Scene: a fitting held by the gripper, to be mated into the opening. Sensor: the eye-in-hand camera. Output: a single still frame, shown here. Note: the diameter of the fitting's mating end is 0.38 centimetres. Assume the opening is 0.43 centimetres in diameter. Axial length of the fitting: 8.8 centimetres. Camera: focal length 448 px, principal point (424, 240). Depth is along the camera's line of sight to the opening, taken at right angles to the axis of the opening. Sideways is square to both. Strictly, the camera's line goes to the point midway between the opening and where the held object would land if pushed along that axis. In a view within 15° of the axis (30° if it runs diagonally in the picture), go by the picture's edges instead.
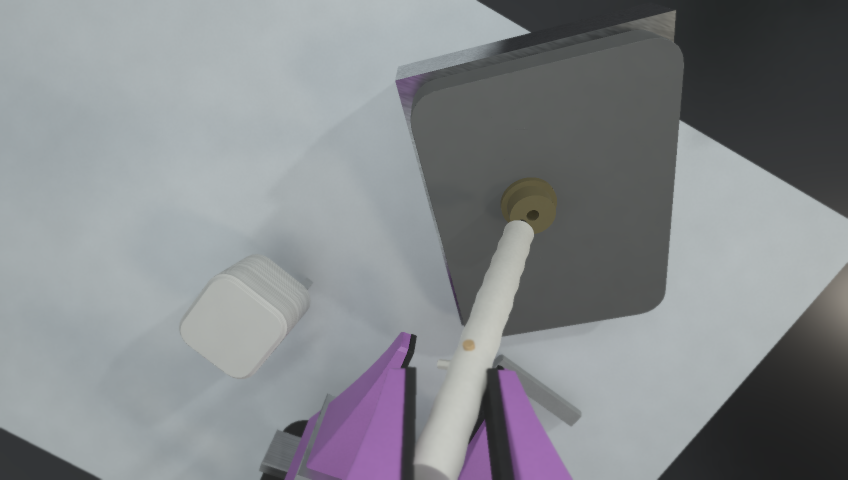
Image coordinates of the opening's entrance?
(532, 215)

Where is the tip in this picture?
(522, 224)

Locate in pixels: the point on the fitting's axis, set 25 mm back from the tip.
(506, 268)

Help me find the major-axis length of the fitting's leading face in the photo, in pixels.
12

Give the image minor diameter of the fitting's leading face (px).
10

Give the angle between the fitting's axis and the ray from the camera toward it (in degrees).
32

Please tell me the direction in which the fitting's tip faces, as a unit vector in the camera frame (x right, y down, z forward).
[0.35, -0.52, 0.78]

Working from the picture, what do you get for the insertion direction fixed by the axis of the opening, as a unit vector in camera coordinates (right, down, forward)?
[0.01, -0.57, 0.82]

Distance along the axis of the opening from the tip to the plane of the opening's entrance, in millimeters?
8.2 mm

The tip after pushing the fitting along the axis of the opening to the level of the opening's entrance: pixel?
(517, 211)

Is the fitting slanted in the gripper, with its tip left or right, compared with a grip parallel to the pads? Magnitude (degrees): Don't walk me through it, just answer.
20 degrees right

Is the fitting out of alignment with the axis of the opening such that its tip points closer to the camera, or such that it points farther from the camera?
Farther

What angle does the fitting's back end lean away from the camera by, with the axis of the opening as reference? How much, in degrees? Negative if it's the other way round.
-9

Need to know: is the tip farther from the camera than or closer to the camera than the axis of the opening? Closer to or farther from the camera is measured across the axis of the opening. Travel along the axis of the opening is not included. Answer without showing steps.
Closer

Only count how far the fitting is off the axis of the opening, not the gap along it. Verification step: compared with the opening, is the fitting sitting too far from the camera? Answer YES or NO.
NO

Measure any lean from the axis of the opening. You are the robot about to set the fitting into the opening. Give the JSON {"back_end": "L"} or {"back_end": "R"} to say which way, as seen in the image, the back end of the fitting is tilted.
{"back_end": "L"}

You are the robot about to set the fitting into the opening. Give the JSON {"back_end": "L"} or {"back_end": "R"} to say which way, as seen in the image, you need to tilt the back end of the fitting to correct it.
{"back_end": "R"}
